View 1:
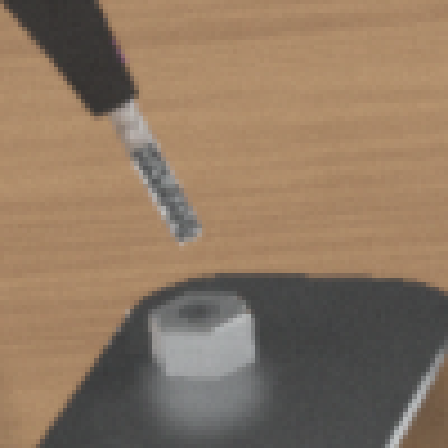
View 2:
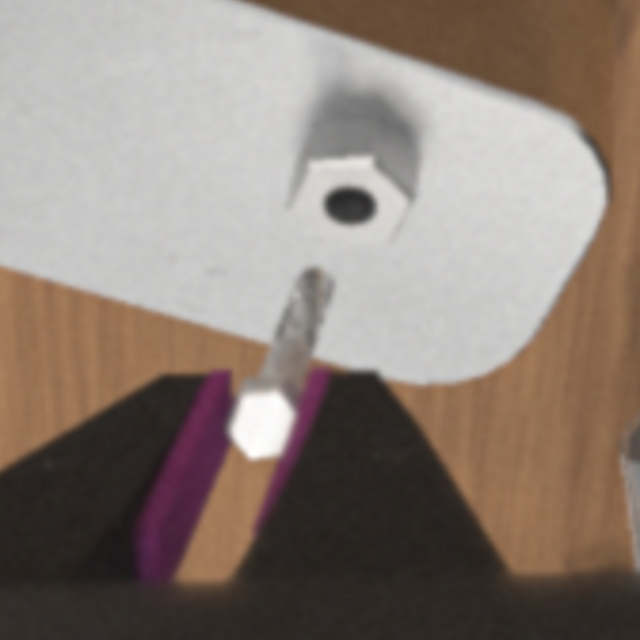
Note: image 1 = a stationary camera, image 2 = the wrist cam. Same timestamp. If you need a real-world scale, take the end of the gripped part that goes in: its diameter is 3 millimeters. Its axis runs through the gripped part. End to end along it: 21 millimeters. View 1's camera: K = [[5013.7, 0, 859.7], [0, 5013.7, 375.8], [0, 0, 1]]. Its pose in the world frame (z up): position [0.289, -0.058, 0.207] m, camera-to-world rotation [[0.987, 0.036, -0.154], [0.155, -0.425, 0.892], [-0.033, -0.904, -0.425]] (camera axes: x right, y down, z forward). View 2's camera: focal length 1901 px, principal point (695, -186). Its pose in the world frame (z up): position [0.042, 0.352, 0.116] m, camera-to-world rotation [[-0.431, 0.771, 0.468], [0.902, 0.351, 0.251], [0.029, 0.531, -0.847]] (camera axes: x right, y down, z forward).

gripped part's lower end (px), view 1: (189, 234)
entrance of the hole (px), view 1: (200, 310)
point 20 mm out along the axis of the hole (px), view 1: (181, 122)
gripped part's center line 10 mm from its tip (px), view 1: (144, 151)
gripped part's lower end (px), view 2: (315, 284)
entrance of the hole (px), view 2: (350, 205)
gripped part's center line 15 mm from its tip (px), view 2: (280, 381)
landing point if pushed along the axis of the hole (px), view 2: (331, 201)
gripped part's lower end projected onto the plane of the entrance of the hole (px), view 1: (197, 317)
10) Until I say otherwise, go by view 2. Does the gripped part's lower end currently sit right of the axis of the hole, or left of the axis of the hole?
left
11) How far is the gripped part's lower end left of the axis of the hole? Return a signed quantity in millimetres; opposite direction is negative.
+1.5
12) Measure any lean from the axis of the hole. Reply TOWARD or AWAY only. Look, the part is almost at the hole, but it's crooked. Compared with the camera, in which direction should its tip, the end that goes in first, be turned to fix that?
TOWARD
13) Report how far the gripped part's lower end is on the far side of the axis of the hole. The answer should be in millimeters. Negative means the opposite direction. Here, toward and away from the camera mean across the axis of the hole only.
-0.1
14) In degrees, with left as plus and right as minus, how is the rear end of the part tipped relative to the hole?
+4°
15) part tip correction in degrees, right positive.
-4
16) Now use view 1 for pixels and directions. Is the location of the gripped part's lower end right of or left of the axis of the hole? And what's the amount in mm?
0.3 mm left
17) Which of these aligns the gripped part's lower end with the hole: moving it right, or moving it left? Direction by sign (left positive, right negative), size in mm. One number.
-0.3
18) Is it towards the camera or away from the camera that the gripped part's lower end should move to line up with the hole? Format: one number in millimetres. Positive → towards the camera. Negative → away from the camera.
-1.5
